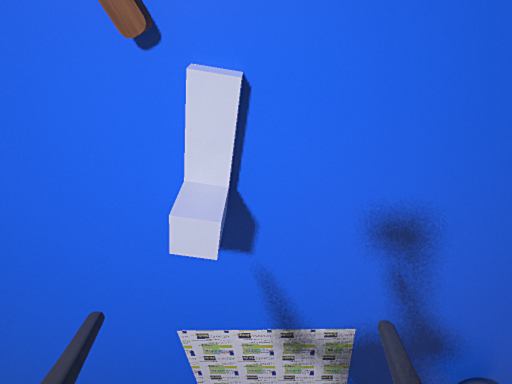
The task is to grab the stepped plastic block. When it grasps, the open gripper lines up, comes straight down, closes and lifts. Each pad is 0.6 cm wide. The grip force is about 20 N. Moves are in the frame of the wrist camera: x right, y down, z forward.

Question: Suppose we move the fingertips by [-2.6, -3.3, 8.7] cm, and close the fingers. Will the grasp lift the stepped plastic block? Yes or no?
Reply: No

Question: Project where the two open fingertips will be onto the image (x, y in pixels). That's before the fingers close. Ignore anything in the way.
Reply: [130, 211] and [285, 214]

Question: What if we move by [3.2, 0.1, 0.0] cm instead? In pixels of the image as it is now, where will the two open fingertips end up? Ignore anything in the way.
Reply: [189, 318] and [466, 327]

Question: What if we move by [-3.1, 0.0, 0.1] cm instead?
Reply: [24, 315] and [293, 324]

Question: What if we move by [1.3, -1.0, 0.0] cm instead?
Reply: [138, 287] and [413, 295]

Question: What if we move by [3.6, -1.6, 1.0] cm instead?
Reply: [204, 267] and [460, 274]

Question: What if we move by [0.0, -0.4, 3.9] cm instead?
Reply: [142, 276] and [346, 281]

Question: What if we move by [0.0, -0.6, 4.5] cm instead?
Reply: [146, 270] and [344, 275]

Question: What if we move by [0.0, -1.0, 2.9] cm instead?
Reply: [133, 269] and [353, 275]
